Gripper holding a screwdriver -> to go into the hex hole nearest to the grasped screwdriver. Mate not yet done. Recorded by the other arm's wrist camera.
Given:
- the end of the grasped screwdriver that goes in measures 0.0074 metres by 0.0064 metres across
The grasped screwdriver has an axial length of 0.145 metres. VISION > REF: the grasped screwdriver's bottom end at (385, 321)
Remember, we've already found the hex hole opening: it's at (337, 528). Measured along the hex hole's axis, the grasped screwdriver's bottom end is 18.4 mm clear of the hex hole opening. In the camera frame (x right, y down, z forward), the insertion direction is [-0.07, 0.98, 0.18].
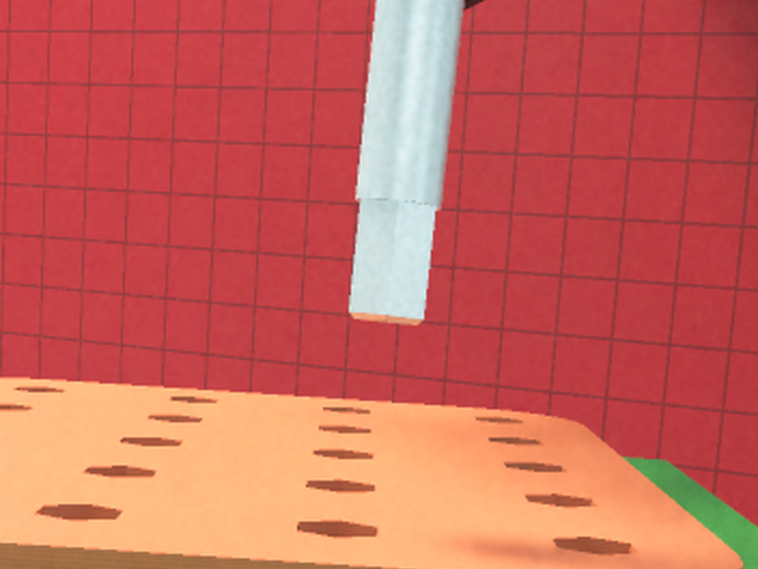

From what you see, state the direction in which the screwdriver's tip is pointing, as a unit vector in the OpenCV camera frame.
[-0.11, 0.99, 0.09]

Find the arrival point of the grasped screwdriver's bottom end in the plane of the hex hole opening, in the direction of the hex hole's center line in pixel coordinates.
(371, 530)

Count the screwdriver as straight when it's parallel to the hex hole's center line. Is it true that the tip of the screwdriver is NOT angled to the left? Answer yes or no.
no

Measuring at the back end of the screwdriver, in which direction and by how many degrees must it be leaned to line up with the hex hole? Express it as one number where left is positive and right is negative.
+2°

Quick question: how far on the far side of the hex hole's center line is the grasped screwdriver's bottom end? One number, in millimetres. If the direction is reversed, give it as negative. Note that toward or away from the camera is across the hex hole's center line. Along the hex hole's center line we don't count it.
0.1

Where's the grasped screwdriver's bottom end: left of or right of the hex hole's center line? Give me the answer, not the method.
right

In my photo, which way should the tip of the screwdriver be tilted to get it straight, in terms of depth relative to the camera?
Away from the camera

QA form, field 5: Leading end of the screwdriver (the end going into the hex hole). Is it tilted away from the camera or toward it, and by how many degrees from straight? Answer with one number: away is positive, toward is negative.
-5°
